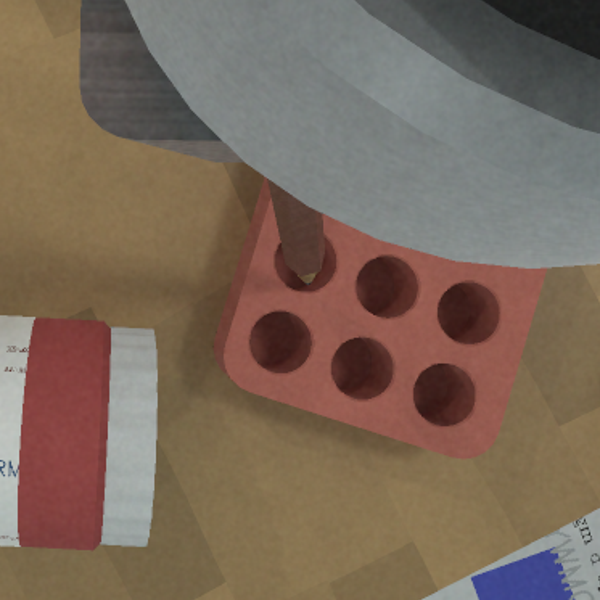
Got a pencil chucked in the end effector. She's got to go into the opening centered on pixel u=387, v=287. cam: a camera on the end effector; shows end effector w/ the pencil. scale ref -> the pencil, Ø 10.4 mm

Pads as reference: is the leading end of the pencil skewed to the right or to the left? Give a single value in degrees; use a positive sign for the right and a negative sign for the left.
16
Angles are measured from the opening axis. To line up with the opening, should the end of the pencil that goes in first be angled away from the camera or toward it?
toward
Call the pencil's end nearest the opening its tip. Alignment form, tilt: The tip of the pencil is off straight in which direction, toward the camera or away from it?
The tip is off straight by 18° away from the camera.
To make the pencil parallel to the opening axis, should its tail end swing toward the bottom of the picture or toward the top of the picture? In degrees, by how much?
16° down
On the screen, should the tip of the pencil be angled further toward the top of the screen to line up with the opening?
Yes
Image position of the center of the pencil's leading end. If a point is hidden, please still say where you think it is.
(308, 283)
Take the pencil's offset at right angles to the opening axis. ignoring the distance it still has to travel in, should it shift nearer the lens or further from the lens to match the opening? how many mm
further from the lens, 24.6 mm
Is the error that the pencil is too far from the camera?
No
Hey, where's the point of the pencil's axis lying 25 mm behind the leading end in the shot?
(304, 256)
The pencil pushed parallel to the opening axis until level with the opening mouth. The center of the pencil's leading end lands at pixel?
(302, 282)
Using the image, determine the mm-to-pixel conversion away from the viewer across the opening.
3.5
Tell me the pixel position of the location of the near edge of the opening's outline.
(356, 283)
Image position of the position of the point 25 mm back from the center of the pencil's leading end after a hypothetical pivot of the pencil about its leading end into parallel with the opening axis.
(333, 286)
